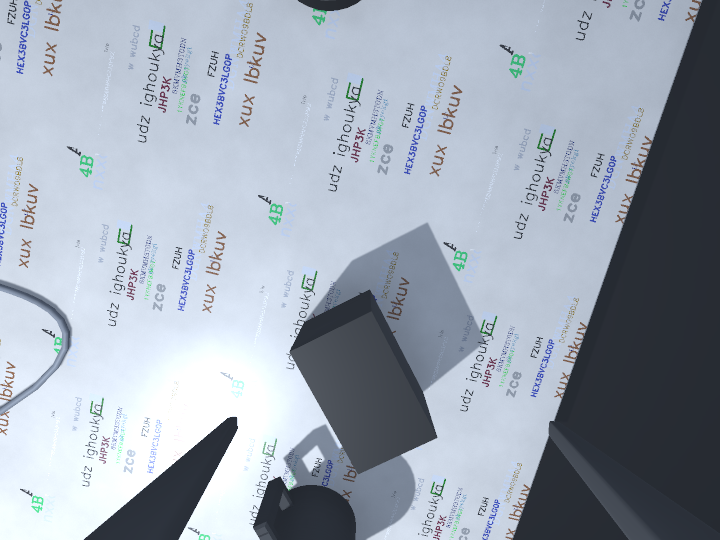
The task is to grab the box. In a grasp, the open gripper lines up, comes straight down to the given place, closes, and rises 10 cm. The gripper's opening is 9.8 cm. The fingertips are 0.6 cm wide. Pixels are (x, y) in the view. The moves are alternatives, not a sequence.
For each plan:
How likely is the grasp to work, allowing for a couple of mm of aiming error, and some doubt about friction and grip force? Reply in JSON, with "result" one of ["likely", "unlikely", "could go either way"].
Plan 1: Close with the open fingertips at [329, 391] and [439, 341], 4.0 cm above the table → {"result": "could go either way"}
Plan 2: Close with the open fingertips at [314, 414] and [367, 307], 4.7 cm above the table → {"result": "unlikely"}
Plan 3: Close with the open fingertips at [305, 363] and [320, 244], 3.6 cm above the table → {"result": "unlikely"}
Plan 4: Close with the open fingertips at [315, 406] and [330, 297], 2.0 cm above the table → {"result": "unlikely"}
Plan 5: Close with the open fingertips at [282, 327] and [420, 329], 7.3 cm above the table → {"result": "unlikely"}
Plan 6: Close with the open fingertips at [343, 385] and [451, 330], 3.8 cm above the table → {"result": "unlikely"}
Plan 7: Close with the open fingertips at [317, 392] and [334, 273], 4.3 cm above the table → {"result": "unlikely"}
